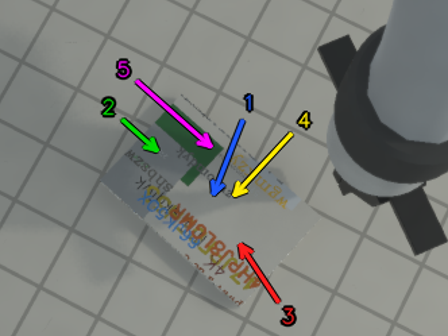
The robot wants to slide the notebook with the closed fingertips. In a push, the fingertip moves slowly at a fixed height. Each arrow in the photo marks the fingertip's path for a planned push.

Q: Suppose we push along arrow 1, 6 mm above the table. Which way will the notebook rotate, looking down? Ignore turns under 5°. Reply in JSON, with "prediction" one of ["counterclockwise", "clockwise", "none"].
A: {"prediction": "none"}
